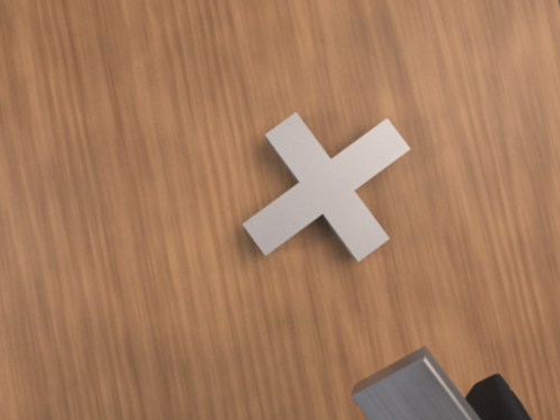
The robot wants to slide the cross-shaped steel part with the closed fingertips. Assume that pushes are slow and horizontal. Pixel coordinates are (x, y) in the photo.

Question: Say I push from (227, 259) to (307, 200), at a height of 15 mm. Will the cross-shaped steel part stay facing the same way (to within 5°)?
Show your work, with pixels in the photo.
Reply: In the photo, it goes mostly right.
The center of mass is at (325, 187).
The push's line passes through the center of mass.
Pushing right, through the center of mass, slides it with almost no turn.
Answer: Yes.
